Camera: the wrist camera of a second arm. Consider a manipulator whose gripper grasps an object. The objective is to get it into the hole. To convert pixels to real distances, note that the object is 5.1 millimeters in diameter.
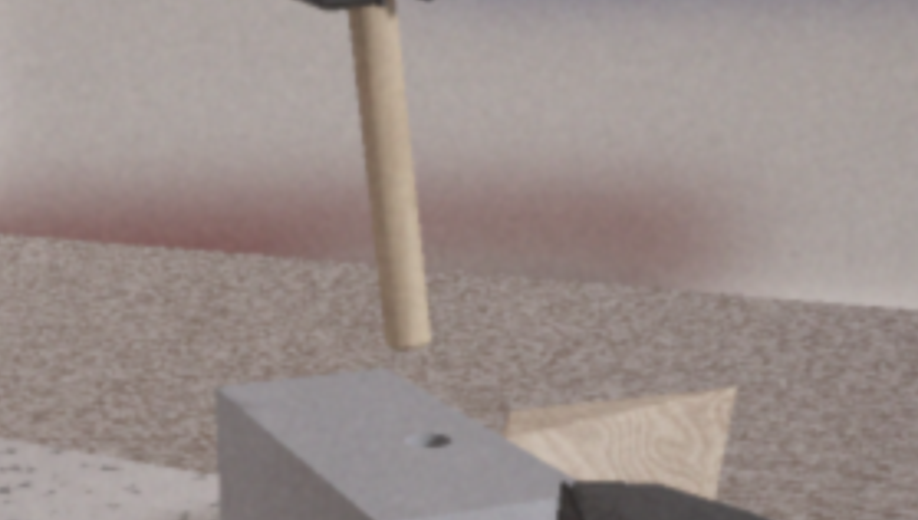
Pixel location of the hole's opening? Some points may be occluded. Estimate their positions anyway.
(428, 440)

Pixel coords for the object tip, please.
(408, 347)

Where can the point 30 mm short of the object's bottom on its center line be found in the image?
(378, 68)

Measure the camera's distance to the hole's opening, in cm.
15.7 cm

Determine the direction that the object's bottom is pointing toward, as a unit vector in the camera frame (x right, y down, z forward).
[0.14, 0.94, 0.32]

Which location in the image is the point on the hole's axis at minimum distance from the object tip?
(431, 348)

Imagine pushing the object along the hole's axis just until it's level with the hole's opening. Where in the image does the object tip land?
(406, 439)

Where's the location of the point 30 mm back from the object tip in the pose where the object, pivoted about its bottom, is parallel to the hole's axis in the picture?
(415, 66)

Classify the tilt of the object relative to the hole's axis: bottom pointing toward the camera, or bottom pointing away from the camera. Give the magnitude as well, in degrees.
Toward, 3°

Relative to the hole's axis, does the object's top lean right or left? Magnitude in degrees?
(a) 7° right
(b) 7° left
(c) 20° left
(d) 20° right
b

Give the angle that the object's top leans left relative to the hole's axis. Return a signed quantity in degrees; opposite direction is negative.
7
